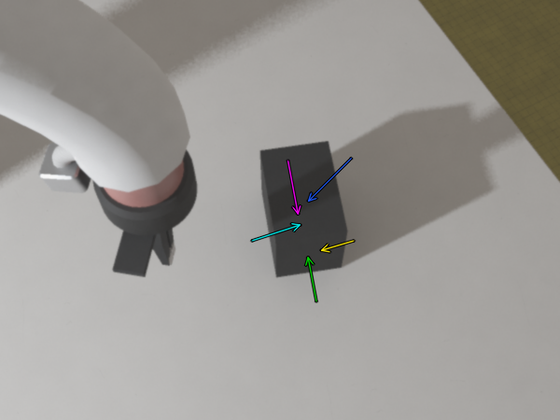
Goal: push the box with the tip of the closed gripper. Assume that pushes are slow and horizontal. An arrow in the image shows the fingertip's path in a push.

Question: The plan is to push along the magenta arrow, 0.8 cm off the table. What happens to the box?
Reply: It slides along with almost no turn.
